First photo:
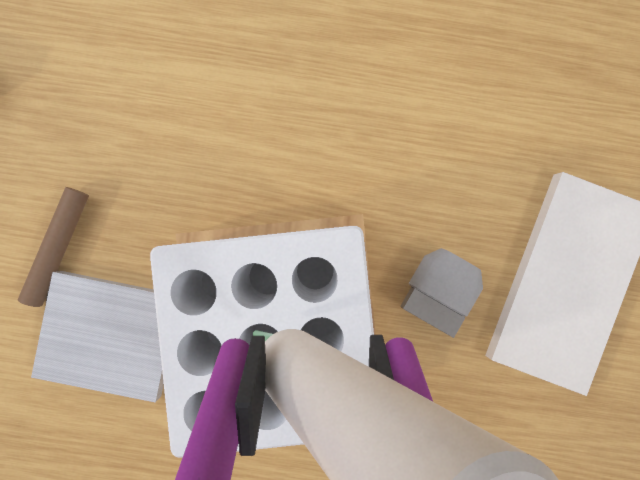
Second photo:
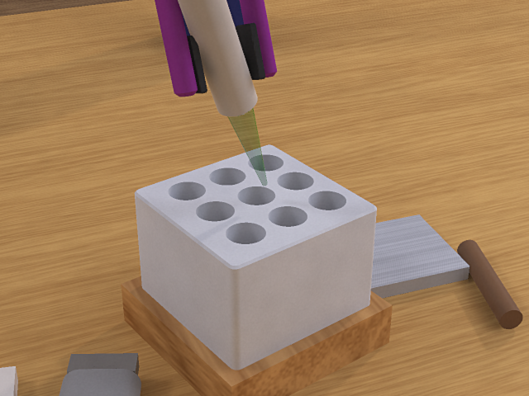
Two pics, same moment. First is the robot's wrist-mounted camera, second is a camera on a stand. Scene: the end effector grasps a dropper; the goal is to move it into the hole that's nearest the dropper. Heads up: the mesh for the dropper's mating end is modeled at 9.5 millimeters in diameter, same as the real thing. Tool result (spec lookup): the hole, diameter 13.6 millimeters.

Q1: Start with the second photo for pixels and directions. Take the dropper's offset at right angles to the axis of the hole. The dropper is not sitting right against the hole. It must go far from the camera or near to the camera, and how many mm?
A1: Far from the camera, by 4.4 mm.
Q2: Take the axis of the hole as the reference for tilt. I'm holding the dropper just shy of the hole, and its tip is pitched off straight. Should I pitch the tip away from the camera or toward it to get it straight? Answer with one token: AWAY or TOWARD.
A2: TOWARD
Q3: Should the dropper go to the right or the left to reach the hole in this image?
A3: The left
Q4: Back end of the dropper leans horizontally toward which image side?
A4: Left
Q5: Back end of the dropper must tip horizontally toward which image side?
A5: Right
